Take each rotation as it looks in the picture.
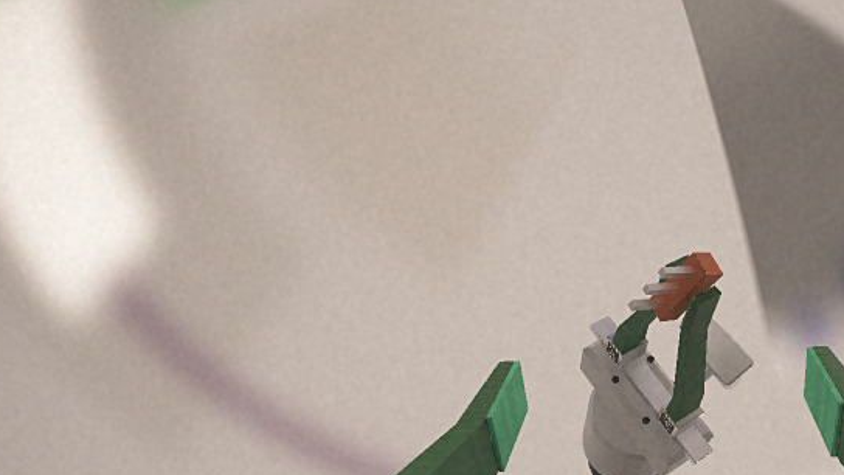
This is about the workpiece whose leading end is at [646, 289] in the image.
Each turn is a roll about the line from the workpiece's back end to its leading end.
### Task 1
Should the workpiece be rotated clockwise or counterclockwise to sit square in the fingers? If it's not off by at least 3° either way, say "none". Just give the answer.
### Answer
Counterclockwise
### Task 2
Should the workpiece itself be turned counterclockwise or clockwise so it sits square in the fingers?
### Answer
Counterclockwise
